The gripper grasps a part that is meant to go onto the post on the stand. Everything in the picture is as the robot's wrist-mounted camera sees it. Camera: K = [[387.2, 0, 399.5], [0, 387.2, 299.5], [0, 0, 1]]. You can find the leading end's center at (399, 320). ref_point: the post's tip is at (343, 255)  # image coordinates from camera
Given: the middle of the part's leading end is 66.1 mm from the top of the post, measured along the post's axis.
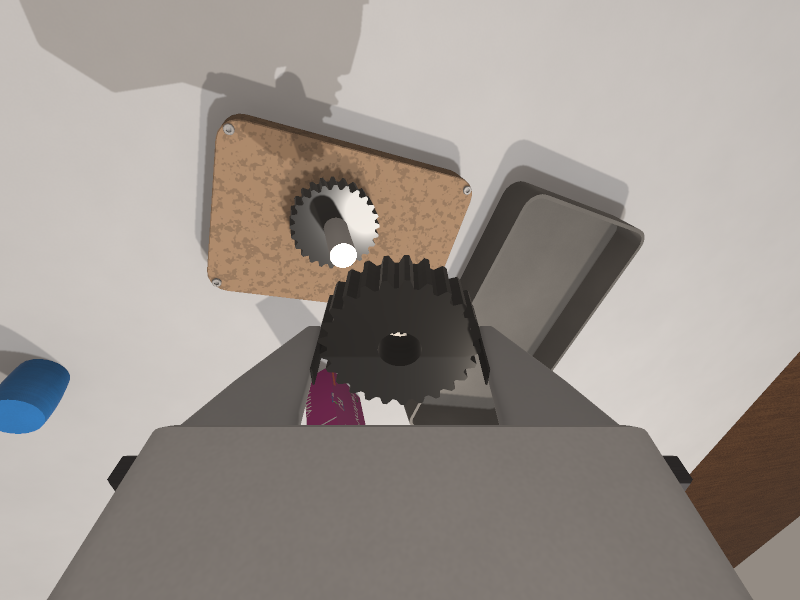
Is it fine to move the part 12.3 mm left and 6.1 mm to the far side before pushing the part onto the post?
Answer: No. Tilt the part's back end 14° right and 3° to the far side, pivoting on its leading end. Then make that move, and guide it straight on.
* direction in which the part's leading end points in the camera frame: [0.00, -0.56, 0.83]
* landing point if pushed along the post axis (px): (364, 236)
